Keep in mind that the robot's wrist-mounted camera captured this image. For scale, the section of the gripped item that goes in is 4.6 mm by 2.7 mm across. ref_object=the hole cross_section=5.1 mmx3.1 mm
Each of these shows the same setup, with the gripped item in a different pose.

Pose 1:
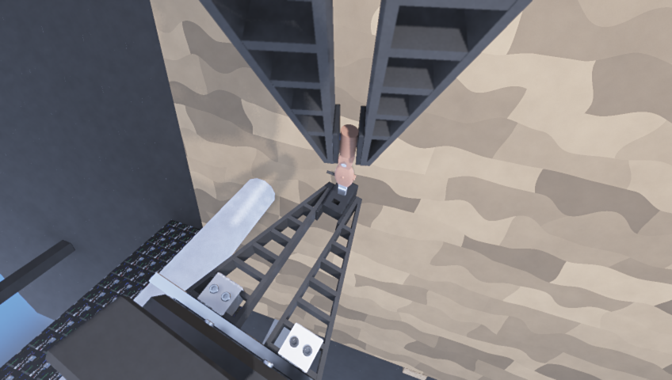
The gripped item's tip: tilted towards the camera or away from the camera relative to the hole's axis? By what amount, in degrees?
0°

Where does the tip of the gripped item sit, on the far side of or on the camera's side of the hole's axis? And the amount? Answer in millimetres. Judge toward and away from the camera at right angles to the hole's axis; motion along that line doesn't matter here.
0.5 mm to the camera's side

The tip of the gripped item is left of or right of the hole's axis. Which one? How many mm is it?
3.3 mm right

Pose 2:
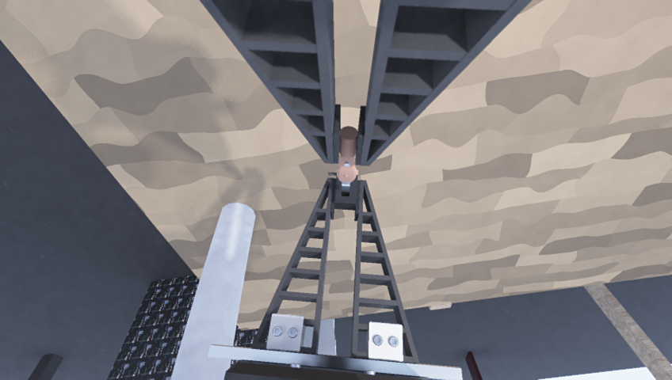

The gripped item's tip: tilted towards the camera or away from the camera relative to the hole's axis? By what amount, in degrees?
0°

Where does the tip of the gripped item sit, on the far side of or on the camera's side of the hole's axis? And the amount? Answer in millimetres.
0.0 mm

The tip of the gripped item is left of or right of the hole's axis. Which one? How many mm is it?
0.0 mm

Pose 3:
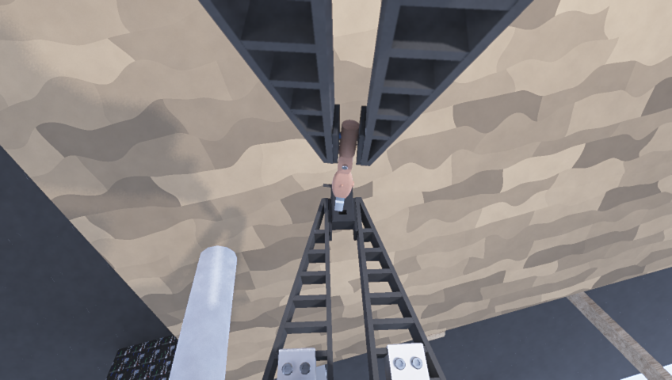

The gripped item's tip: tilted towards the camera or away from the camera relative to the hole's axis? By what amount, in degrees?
8° towards

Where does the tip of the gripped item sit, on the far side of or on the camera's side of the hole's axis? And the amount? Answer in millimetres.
2.3 mm to the camera's side

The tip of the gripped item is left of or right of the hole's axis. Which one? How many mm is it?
2.7 mm left

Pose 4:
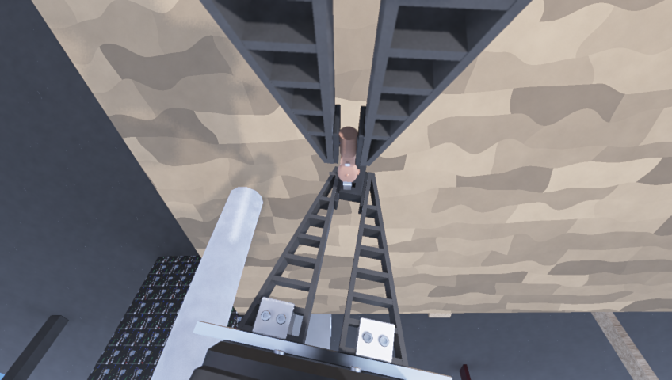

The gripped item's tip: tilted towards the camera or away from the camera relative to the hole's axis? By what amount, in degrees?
0°

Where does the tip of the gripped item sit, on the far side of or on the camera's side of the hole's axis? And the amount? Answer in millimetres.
3.3 mm to the camera's side

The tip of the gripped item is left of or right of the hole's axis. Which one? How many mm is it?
2.4 mm left

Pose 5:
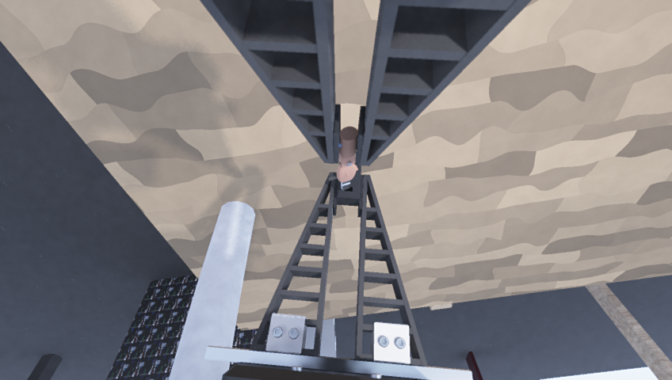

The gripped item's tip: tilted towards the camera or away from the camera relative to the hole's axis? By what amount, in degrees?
1° away

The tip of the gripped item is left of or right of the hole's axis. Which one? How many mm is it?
2.1 mm left

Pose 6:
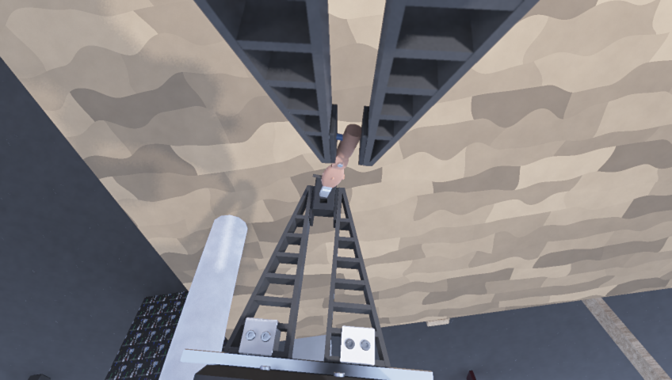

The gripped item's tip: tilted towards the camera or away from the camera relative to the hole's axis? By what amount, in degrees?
1° towards

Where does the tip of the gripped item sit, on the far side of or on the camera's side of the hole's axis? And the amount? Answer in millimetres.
3.0 mm to the camera's side

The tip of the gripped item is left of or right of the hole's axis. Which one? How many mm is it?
0.4 mm right

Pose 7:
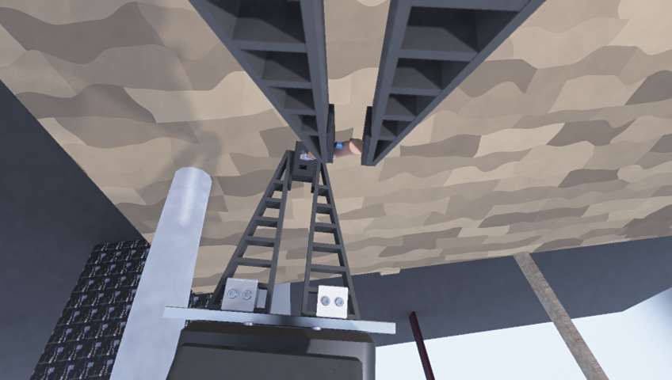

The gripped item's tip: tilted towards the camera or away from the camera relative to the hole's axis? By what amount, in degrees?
14° away

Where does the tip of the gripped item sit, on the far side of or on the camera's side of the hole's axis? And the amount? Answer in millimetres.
0.0 mm

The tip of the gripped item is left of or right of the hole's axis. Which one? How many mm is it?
0.1 mm left

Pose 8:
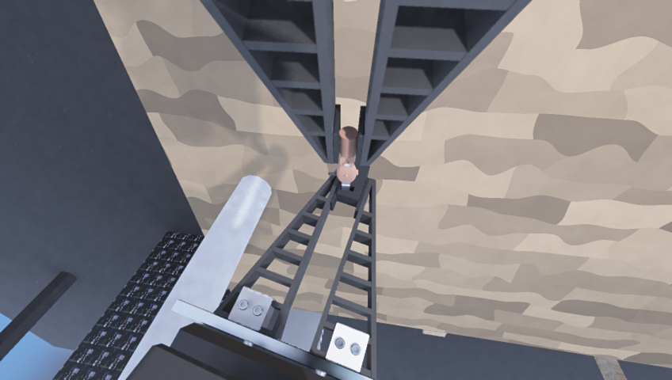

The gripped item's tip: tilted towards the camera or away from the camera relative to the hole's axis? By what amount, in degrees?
0°

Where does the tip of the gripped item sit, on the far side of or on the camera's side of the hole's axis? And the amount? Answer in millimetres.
1.2 mm to the camera's side

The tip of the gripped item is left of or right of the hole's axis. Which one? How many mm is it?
2.6 mm left
